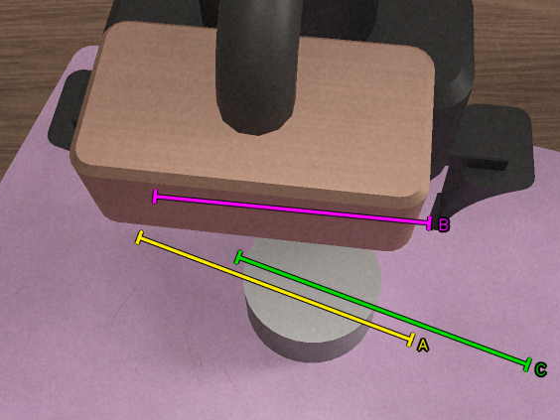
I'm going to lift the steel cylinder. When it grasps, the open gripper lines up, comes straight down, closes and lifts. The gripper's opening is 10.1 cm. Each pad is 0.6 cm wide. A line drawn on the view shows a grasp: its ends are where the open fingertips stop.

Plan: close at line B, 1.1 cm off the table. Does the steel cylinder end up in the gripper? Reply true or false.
false
